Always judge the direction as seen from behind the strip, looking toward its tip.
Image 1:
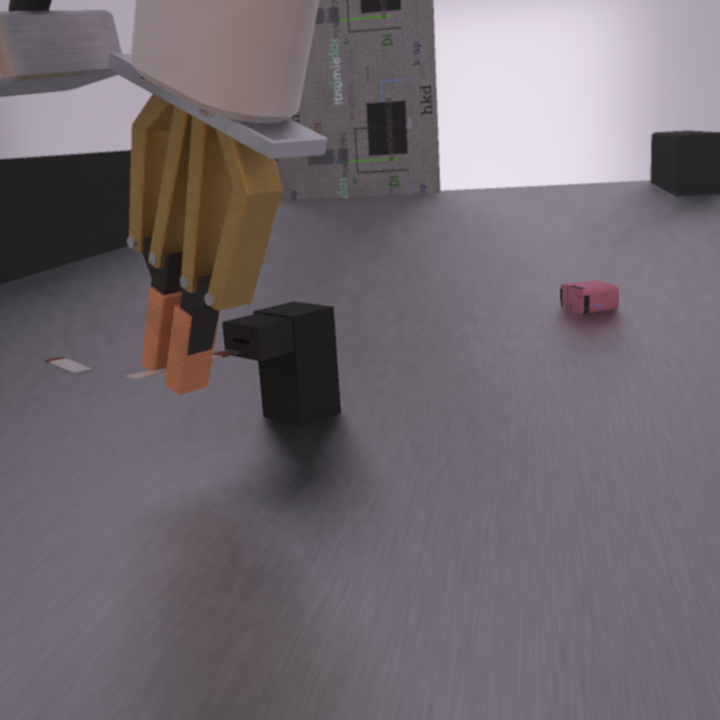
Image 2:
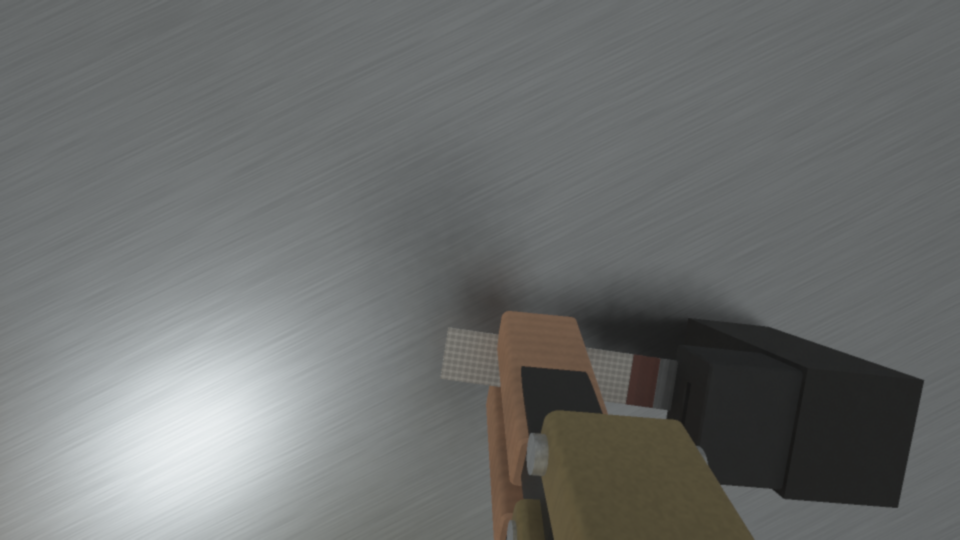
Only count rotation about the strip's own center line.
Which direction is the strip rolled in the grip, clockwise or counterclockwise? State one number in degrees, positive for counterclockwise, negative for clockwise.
+27

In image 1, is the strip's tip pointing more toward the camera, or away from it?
Away
